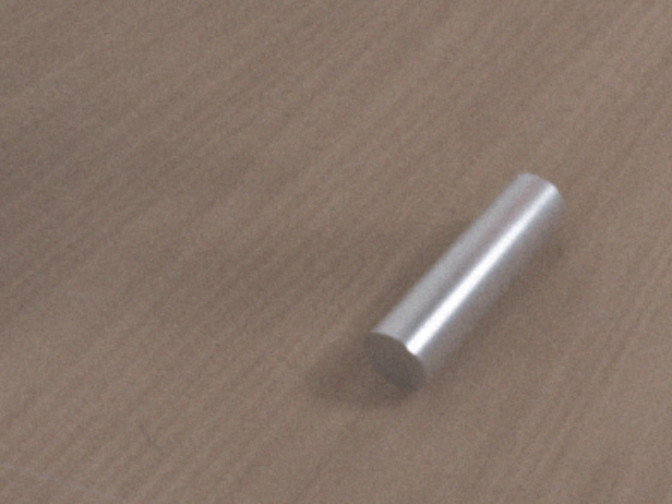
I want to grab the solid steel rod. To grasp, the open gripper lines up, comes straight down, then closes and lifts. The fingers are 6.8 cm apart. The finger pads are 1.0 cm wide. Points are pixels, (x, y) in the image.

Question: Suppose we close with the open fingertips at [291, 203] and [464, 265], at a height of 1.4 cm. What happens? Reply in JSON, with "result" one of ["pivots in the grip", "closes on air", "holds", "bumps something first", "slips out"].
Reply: {"result": "bumps something first"}
